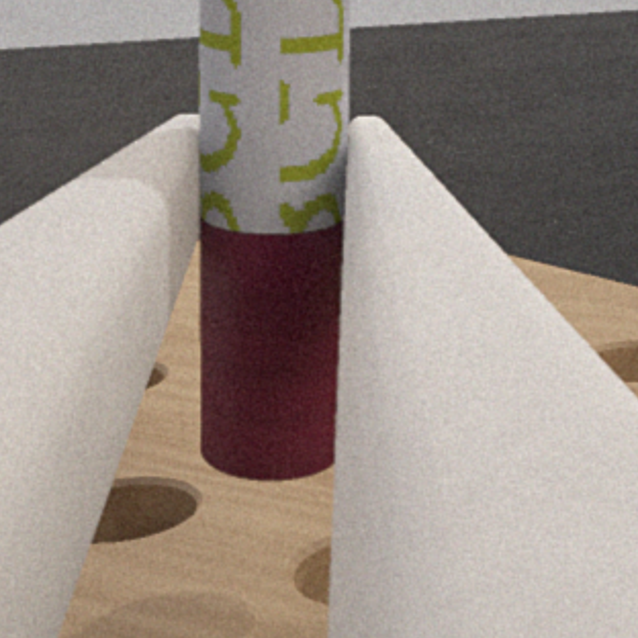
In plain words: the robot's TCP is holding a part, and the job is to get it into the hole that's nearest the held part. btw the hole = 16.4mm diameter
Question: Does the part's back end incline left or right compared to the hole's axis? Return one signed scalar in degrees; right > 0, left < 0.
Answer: 5
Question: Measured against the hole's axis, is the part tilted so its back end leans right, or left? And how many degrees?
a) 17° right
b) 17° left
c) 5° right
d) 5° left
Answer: c
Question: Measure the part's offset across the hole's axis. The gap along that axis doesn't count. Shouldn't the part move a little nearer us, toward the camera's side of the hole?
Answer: Yes
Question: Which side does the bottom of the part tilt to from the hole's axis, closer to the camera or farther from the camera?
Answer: farther
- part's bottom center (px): [272, 451]
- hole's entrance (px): [376, 564]
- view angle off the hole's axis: 65°
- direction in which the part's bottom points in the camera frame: [-0.01, 0.99, 0.14]
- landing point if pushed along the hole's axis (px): [281, 561]
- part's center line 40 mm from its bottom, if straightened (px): [240, 52]
